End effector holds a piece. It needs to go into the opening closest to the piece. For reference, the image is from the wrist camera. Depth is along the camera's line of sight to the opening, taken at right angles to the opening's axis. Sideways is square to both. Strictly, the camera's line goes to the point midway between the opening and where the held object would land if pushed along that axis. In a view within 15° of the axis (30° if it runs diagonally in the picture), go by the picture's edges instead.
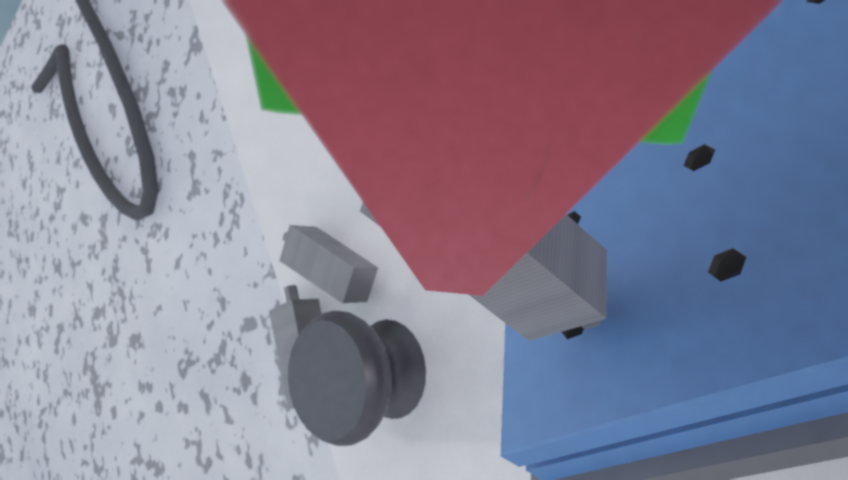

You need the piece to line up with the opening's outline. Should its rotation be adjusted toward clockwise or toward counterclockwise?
It should be adjusted toward counterclockwise.
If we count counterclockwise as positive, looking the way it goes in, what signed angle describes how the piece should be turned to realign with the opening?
5°
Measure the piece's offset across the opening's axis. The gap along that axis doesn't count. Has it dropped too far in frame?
No
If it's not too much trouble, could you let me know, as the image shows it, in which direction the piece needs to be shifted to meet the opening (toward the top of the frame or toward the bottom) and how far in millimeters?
Toward the bottom of the frame, 2.5 mm
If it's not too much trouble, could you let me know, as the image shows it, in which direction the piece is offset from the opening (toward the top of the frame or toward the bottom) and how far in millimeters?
Toward the top of the frame, 2.5 mm
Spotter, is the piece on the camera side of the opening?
Yes
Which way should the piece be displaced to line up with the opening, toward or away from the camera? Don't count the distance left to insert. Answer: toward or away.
away
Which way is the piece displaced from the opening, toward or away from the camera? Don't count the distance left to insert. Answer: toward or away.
toward
